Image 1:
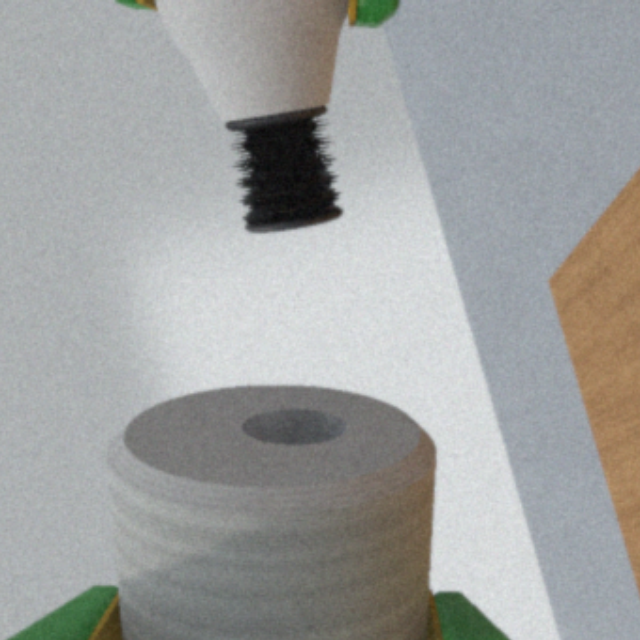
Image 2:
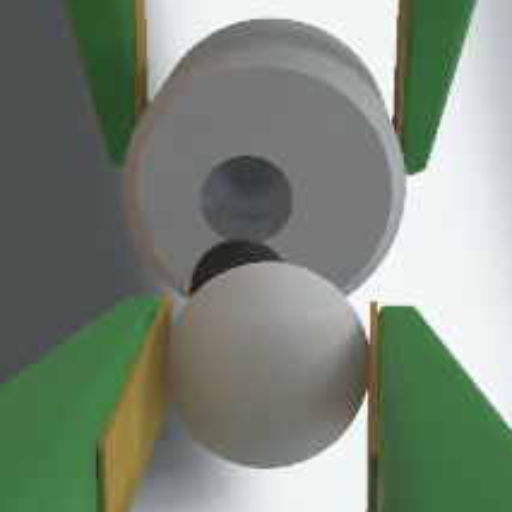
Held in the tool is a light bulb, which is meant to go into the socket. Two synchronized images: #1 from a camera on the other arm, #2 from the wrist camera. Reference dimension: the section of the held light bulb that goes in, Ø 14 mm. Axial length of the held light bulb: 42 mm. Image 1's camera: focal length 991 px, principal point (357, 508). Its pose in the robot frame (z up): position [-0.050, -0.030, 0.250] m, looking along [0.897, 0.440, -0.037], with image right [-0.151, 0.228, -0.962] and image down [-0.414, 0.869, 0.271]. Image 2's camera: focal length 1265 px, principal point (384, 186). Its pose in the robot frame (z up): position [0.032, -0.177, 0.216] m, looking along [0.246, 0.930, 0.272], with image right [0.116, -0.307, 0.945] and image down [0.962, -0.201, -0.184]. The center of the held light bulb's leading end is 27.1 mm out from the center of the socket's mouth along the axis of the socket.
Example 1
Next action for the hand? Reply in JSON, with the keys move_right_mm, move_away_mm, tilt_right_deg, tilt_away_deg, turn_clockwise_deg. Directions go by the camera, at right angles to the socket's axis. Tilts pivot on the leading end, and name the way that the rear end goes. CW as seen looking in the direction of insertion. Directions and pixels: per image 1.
{"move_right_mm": -0.2, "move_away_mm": -5.0, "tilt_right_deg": 10, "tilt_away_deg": -2, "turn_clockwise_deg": 0}

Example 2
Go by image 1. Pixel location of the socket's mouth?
(294, 426)

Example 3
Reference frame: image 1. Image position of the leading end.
(294, 223)

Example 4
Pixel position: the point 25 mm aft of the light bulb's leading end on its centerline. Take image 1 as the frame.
(259, 18)

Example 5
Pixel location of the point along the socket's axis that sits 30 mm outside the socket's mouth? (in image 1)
(292, 206)

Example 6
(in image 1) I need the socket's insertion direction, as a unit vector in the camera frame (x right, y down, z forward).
[-0.02, 0.91, 0.42]

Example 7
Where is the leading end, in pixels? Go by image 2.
(238, 282)

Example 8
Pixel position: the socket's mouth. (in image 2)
(246, 200)

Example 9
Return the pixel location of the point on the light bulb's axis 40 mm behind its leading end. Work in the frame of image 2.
(281, 401)

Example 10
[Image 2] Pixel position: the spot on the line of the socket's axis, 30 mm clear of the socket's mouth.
(237, 254)

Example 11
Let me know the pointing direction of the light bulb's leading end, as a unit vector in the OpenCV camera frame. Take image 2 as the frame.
[-0.23, -0.26, 0.94]

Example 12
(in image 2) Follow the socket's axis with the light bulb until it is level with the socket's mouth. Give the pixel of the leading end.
(246, 230)

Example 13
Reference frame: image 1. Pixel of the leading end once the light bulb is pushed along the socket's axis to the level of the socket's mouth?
(296, 414)
